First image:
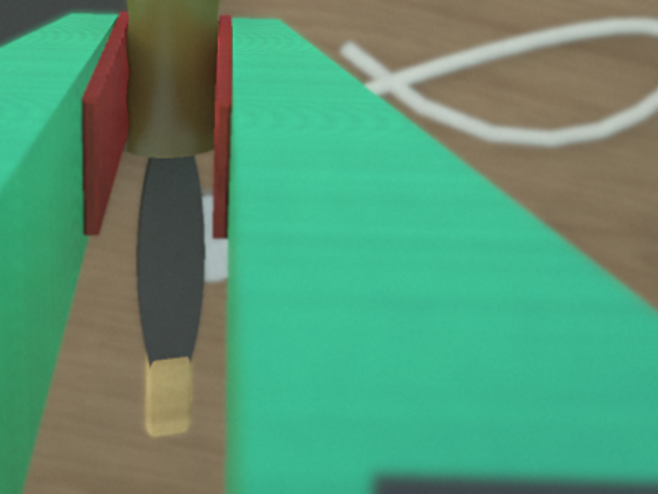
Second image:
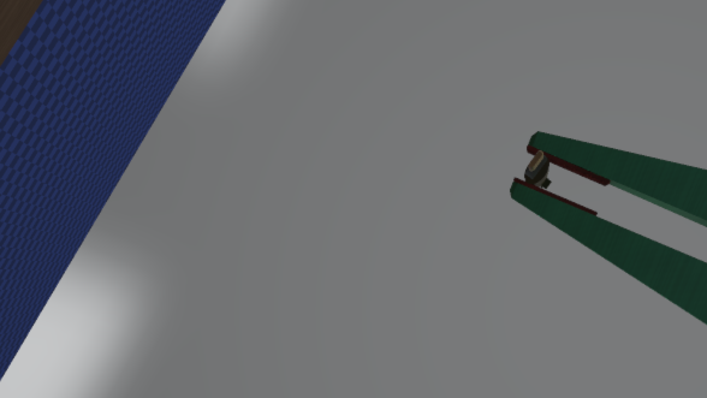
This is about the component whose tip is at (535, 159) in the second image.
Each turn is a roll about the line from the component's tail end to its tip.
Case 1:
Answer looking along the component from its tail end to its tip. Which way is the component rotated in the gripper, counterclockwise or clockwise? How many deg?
15° counterclockwise

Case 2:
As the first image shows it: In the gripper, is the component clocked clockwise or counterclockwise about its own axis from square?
counterclockwise

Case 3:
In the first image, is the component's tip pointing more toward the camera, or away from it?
away

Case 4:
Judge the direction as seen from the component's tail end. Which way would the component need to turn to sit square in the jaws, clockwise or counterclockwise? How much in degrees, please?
15° clockwise
